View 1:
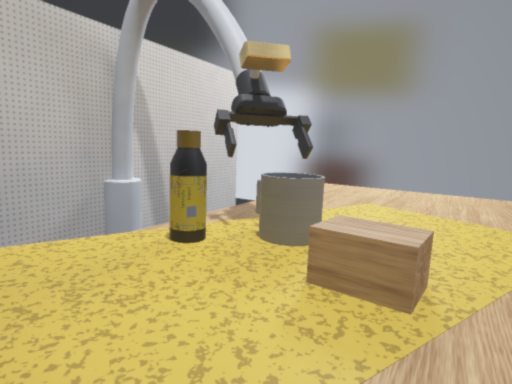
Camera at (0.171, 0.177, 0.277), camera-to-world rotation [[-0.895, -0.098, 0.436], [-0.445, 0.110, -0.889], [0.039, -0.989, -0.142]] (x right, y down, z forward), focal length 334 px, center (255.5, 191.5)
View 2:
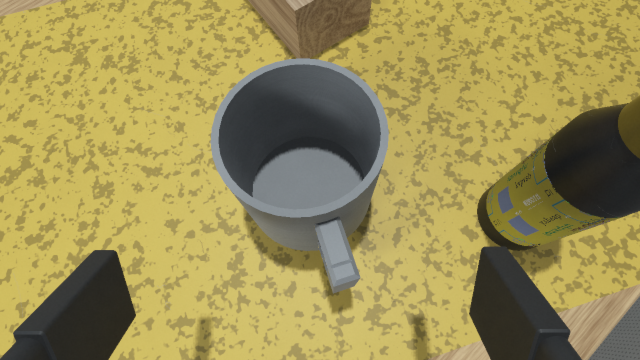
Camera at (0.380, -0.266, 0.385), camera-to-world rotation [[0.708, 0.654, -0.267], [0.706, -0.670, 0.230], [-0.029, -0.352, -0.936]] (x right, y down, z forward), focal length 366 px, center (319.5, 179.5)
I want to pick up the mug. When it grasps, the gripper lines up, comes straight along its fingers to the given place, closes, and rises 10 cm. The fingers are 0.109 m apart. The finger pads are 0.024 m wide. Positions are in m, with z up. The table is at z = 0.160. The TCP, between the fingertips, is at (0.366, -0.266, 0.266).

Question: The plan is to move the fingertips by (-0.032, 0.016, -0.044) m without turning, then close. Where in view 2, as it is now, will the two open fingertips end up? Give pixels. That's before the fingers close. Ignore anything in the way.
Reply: (167, 217) and (403, 214)

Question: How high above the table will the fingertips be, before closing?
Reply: 0.062 m

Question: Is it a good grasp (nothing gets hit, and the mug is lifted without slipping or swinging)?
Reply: Yes
